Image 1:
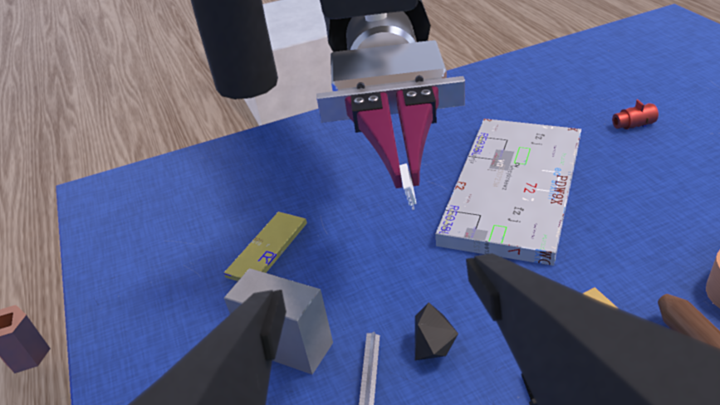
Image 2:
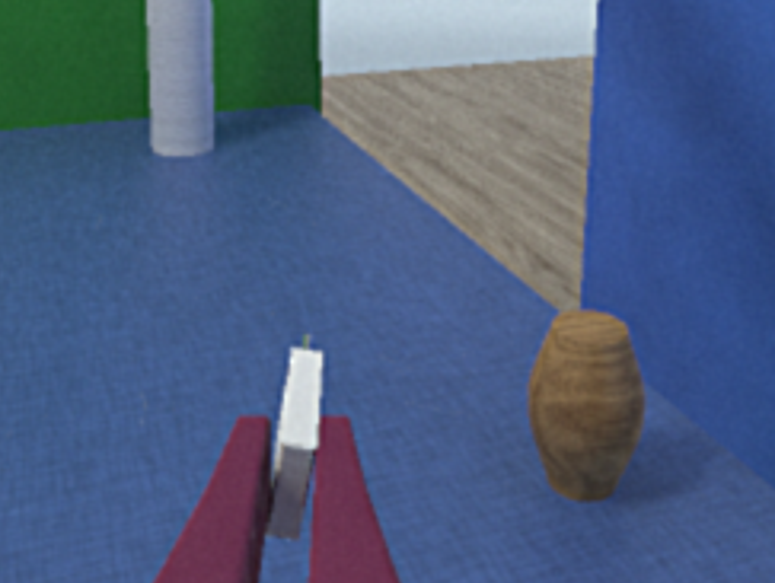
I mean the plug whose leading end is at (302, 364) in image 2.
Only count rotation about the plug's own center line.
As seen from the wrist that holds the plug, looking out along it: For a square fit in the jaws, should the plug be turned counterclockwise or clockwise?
Counterclockwise

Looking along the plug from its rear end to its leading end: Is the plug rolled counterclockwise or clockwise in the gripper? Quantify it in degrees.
Clockwise, 10°

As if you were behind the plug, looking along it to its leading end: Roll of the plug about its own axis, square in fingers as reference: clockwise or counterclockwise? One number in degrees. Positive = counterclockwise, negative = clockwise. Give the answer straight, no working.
-10
